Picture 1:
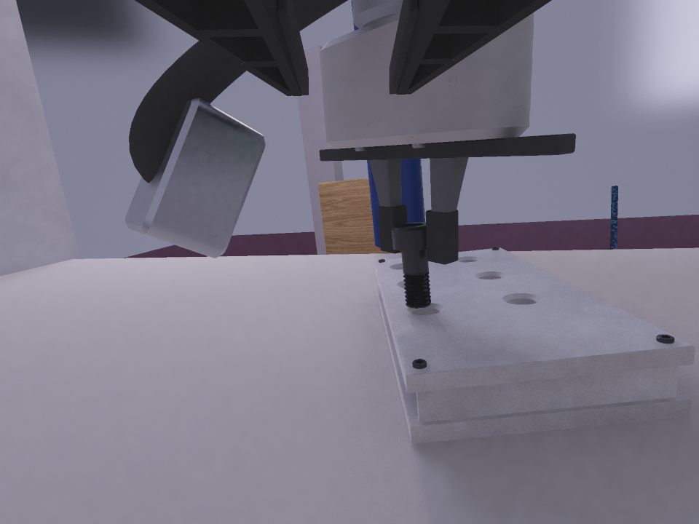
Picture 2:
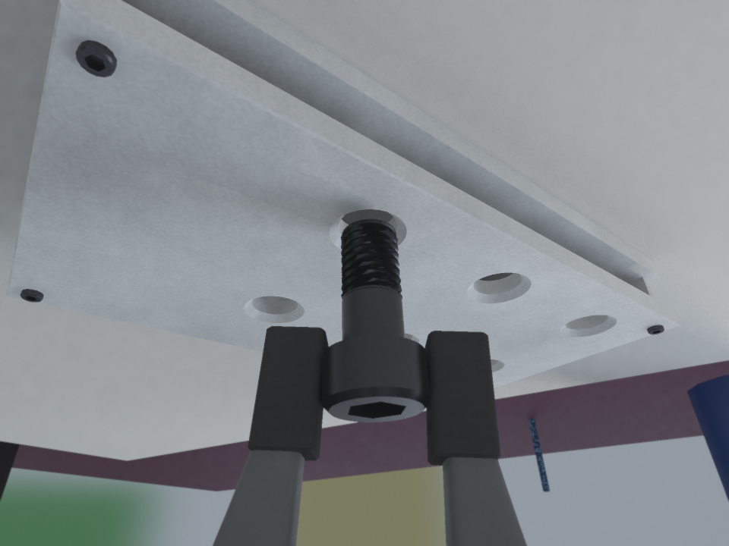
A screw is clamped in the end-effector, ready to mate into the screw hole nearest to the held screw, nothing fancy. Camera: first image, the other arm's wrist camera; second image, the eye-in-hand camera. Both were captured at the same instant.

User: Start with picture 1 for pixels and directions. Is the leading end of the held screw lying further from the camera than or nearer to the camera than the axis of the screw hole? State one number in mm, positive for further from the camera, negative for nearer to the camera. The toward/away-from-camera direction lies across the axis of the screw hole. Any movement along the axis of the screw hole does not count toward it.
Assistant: -3

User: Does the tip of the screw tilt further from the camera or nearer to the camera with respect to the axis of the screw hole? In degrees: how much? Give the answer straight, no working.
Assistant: 0°
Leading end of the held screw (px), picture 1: (418,304)
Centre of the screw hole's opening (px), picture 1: (425,308)
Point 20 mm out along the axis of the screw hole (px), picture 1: (422,267)
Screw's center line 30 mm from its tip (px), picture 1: (413,240)
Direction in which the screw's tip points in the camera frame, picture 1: [0.11, 0.97, 0.21]
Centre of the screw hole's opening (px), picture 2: (368,234)
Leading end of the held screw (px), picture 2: (369,234)
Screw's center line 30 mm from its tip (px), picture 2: (374,371)
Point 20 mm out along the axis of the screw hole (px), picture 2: (371,315)
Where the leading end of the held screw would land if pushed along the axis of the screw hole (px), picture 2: (368,222)
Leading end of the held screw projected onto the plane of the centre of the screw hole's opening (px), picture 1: (418,311)
